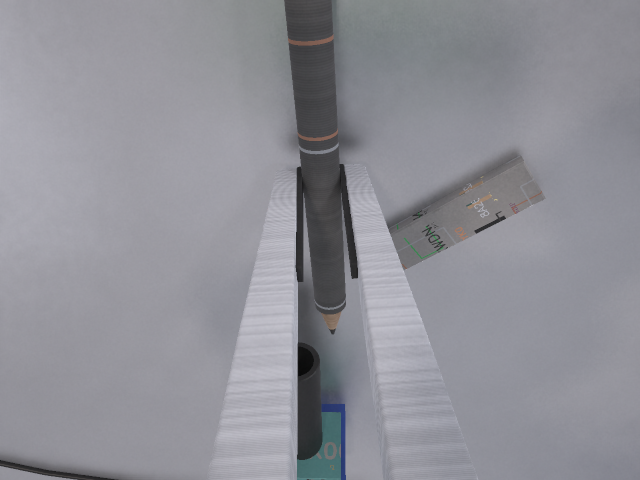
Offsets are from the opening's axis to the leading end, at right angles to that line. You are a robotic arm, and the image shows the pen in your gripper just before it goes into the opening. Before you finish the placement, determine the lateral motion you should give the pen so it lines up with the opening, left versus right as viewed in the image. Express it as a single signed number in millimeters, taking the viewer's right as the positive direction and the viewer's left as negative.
-14.3 mm
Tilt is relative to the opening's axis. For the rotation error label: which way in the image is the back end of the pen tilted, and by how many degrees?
Left, 3°
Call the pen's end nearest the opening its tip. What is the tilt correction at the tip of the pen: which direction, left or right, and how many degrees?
Left, 3°
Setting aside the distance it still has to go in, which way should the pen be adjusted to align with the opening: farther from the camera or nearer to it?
Nearer
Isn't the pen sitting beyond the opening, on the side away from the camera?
Yes
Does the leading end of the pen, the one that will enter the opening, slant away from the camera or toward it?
toward
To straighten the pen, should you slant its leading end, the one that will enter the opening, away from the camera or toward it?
away
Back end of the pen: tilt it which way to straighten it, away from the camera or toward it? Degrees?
Toward the camera, 3°
